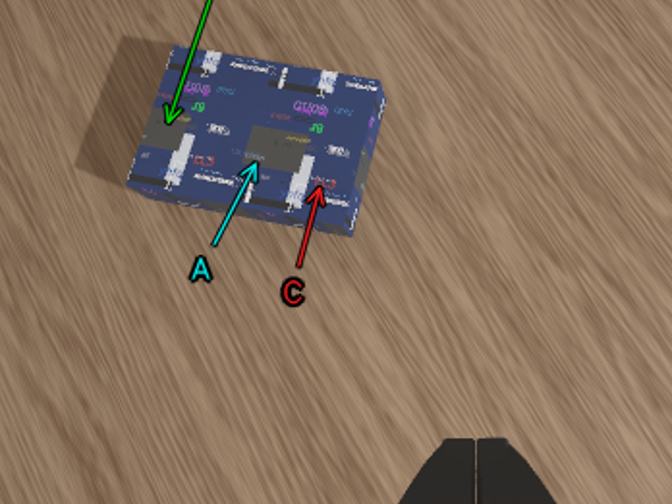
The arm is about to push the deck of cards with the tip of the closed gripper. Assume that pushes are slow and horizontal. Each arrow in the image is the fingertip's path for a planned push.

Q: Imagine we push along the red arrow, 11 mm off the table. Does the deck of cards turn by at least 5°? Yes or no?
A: Yes

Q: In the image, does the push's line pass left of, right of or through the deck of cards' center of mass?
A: Right of it

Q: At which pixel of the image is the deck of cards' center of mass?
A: [262, 140]

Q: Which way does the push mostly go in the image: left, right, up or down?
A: up

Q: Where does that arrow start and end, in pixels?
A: From [298, 266] to [319, 188]
